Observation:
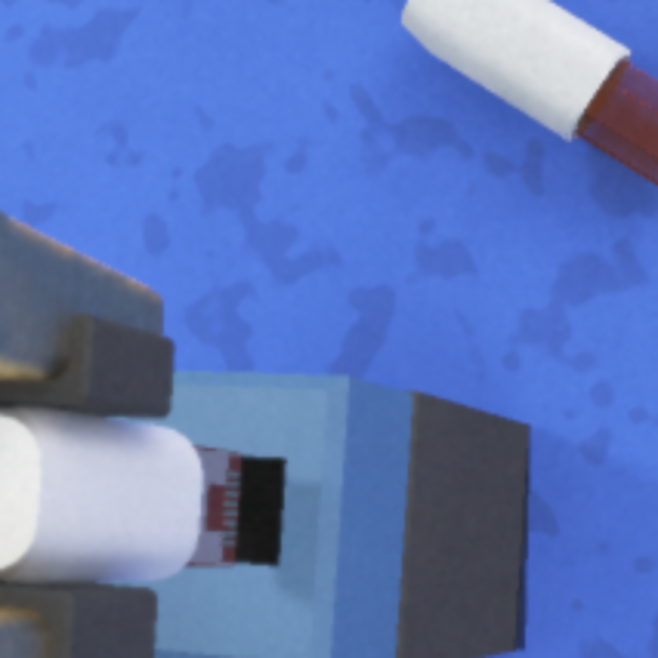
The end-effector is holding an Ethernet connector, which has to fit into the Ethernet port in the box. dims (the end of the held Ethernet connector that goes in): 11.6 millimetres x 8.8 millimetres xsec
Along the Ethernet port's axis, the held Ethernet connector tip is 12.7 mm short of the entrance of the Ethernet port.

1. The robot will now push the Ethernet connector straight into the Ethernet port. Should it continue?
Yes. It's lined up and straight, so guide it straight in.

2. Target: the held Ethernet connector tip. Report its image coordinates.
(209, 507)

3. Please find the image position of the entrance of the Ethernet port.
(253, 510)

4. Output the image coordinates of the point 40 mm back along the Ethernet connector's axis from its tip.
(19, 494)

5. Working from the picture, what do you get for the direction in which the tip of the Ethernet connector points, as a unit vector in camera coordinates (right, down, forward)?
[0.43, 0.04, 0.90]

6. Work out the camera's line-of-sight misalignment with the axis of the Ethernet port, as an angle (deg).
22°

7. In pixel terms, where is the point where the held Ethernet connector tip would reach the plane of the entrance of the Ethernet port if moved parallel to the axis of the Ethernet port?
(254, 510)
